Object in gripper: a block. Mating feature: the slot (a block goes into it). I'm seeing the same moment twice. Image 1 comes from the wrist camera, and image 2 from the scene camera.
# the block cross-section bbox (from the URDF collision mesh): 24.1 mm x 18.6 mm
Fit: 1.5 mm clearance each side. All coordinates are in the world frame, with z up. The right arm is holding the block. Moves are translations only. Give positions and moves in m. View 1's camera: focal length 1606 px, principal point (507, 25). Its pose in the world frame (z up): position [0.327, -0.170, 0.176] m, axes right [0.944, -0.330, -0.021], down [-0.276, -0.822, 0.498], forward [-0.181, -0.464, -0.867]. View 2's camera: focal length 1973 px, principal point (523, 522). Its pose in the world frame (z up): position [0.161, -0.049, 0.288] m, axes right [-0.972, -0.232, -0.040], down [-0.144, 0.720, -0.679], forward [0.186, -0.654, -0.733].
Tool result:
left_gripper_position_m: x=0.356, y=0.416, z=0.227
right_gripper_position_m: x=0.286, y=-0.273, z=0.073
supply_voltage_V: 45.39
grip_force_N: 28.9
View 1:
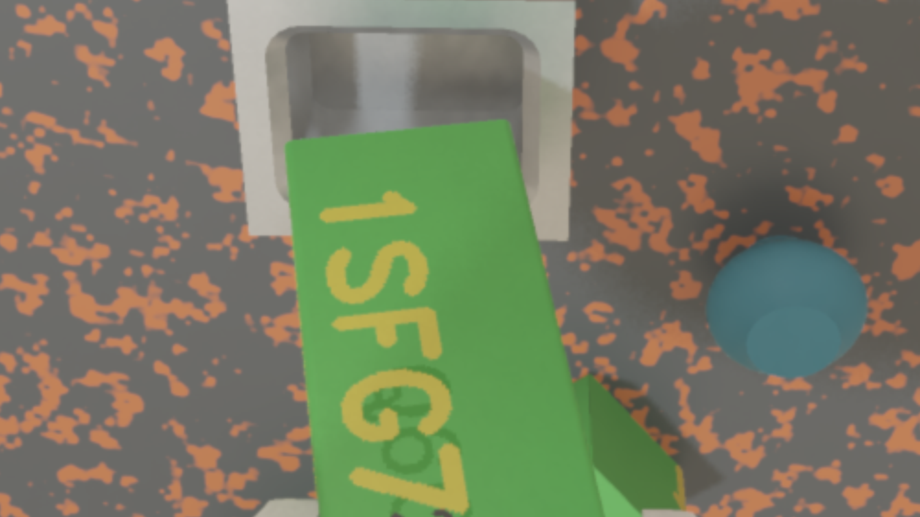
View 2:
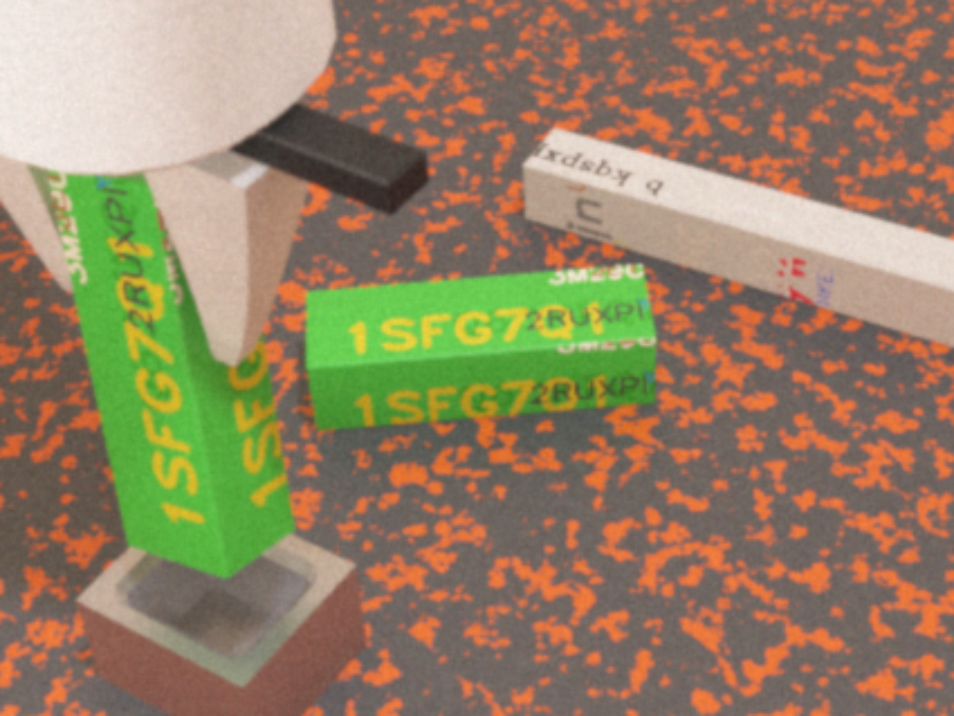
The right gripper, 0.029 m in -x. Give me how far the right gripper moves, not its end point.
x=-0.029, y=0.000, z=0.000

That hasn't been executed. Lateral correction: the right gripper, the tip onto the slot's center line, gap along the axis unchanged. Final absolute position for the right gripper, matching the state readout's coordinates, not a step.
x=0.286, y=-0.272, z=0.073

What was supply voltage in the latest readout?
45.39 V
